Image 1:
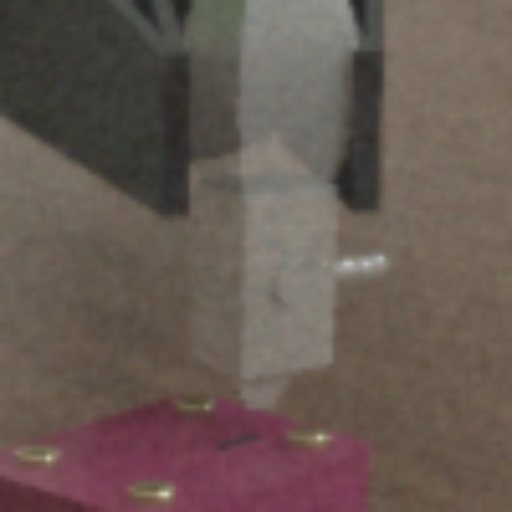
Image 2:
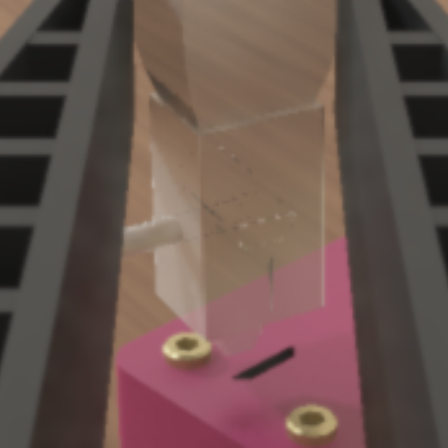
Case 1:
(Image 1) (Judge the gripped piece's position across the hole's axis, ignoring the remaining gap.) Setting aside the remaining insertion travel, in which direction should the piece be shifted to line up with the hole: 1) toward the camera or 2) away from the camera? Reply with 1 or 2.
1
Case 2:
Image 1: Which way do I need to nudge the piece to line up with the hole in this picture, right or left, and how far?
Left, 2.1 mm
